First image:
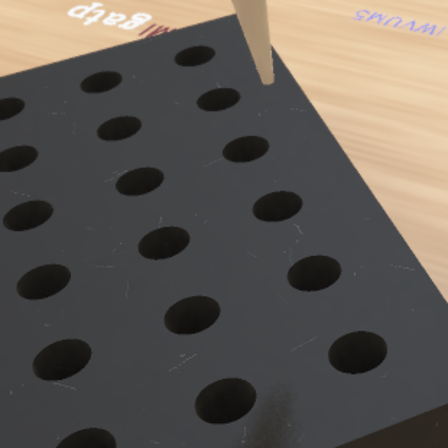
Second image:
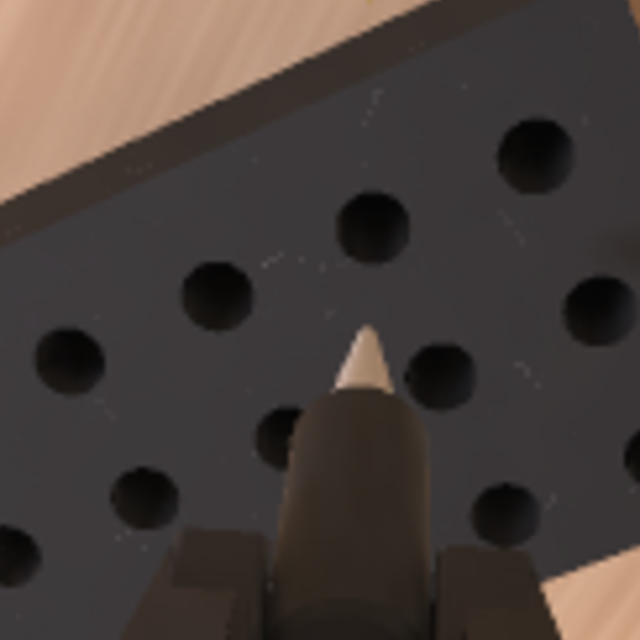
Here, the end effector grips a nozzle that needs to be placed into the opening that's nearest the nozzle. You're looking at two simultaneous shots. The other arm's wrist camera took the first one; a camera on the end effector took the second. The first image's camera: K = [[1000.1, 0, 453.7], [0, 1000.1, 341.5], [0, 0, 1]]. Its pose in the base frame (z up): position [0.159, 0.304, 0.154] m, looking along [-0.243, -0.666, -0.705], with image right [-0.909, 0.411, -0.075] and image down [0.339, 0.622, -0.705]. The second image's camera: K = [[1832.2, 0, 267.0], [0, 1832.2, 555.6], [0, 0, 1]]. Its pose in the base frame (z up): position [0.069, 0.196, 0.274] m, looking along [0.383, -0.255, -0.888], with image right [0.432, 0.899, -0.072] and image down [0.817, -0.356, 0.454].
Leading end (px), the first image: (268, 81)
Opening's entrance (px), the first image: (314, 273)
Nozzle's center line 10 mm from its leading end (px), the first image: (254, 22)
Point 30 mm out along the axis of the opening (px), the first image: (282, 136)
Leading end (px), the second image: (367, 334)
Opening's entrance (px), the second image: (372, 228)
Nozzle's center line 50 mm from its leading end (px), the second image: (354, 524)
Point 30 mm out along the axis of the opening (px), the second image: (367, 302)
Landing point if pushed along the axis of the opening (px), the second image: (374, 230)
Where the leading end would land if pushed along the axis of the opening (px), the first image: (312, 273)
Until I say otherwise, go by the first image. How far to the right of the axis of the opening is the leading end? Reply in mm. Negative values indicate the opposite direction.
0
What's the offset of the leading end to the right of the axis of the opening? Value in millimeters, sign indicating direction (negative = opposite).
0
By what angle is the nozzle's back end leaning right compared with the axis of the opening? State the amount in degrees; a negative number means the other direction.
0
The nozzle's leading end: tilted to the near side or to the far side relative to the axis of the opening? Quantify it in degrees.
0°
